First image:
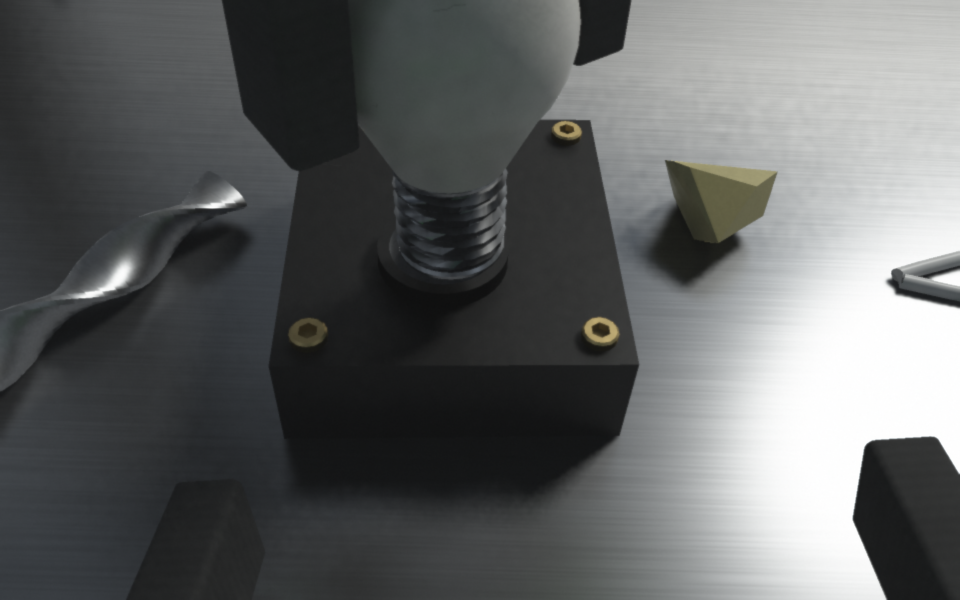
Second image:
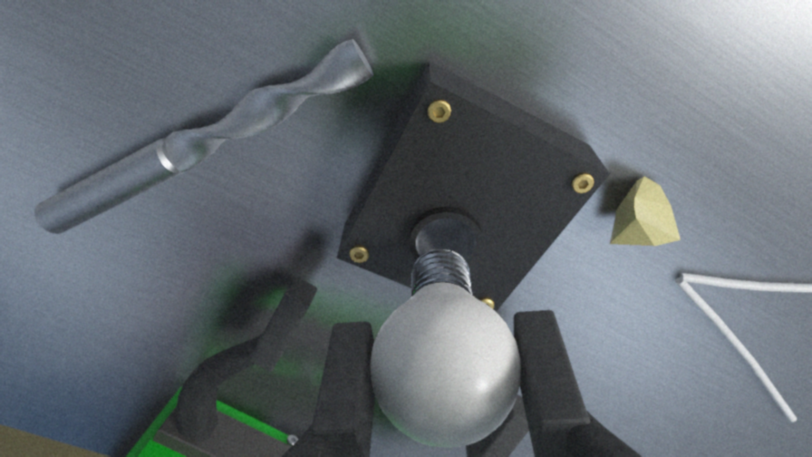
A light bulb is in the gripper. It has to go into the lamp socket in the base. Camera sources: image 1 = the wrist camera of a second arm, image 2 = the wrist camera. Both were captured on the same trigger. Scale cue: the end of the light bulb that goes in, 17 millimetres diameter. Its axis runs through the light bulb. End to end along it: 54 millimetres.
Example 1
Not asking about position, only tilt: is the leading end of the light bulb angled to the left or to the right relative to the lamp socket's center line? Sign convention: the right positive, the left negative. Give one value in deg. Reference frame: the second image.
0

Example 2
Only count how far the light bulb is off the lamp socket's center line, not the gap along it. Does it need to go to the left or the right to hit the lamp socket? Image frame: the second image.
right

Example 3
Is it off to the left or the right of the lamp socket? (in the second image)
left

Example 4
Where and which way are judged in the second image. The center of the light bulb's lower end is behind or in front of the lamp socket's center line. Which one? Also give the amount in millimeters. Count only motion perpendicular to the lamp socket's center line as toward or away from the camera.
Behind, 6 mm

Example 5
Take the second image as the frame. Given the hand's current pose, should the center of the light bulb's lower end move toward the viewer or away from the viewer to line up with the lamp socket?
Toward

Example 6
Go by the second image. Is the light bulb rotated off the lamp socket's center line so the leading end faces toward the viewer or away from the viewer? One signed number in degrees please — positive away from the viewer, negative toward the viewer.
3

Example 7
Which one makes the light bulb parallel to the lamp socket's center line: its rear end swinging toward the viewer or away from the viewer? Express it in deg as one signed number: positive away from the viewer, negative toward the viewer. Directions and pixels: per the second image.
3

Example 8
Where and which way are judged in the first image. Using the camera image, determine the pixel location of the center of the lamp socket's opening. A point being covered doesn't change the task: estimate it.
(443, 245)

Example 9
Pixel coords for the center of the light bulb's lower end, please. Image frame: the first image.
(451, 245)

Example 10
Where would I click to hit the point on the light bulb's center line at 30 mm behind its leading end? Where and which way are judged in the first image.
(447, 76)

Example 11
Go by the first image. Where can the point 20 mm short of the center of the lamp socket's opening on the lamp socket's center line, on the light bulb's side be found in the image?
(444, 149)

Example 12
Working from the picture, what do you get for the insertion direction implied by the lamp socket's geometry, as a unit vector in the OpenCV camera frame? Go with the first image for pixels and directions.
[-0.04, 0.67, 0.74]

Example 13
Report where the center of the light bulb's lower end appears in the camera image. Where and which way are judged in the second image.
(440, 271)

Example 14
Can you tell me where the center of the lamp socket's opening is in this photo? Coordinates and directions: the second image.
(445, 243)

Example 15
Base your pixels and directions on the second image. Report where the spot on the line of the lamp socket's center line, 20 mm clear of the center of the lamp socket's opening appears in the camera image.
(449, 287)

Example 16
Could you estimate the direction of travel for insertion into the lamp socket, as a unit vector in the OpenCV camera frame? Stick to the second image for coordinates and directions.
[0.02, -0.55, 0.83]

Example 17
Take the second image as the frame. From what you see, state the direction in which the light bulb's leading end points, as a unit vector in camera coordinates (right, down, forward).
[0.03, -0.51, 0.86]

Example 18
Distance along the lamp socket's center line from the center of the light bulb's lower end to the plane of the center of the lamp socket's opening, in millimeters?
6 mm

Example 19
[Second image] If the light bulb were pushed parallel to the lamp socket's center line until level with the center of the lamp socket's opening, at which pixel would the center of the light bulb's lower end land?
(439, 259)

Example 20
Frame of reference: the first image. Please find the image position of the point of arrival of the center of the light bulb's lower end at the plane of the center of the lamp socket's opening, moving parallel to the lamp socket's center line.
(450, 271)

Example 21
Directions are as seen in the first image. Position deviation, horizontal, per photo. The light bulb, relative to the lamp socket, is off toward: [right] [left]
Right

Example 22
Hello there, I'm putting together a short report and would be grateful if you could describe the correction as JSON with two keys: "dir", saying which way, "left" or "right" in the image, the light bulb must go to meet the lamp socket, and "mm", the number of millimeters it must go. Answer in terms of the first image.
{"dir": "left", "mm": 1}

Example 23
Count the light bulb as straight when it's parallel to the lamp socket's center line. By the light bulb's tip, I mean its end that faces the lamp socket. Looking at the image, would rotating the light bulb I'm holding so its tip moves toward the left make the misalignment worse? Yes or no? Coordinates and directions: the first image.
No

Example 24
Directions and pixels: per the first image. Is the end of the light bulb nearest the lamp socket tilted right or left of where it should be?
right
